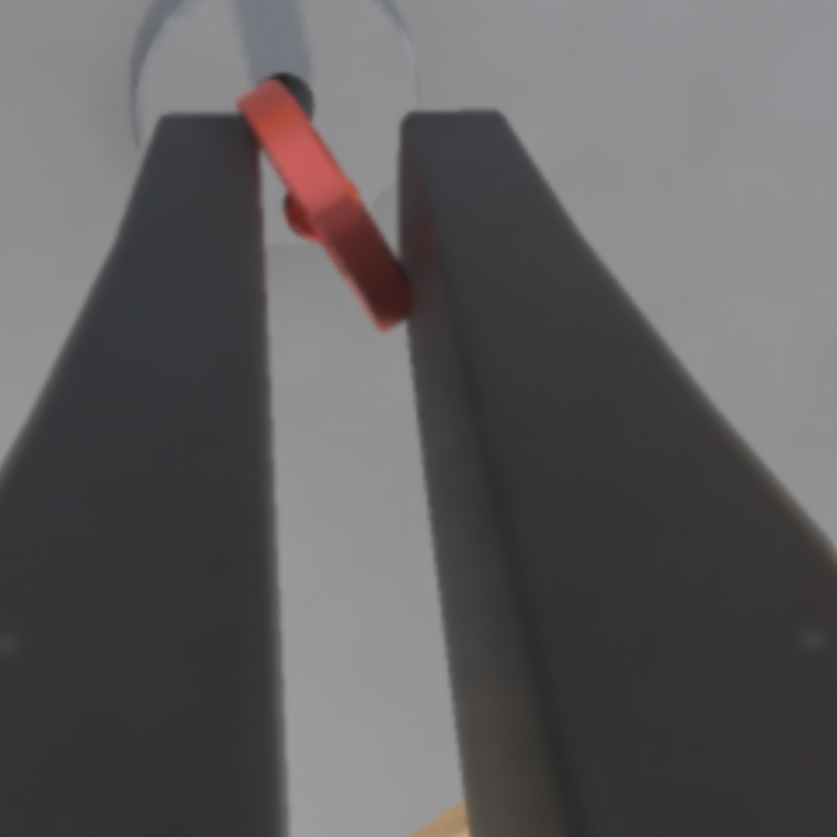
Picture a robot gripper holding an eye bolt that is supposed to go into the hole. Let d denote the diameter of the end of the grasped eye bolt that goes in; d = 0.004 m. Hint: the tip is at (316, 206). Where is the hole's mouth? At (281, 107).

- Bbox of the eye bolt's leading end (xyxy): [282, 172, 350, 241]
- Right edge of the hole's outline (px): (315, 105)
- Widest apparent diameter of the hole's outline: 69 px
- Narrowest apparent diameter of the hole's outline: 66 px
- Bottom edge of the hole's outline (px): (281, 140)
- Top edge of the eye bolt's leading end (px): (316, 172)
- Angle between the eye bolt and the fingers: 29°
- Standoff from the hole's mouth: 8 mm
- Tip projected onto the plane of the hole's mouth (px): (283, 176)
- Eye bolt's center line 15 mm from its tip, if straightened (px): (388, 274)
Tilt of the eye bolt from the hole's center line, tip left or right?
Right
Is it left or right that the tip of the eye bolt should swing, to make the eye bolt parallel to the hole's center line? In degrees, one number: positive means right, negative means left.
-12
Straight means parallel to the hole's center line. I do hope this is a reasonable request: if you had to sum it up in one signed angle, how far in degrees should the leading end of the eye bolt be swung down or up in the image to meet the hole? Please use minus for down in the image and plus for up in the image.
+14°
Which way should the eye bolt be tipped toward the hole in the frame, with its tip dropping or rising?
rising
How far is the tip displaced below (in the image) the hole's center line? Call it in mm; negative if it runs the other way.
4
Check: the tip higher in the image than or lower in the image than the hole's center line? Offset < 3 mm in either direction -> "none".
Lower
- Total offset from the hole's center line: 4 mm
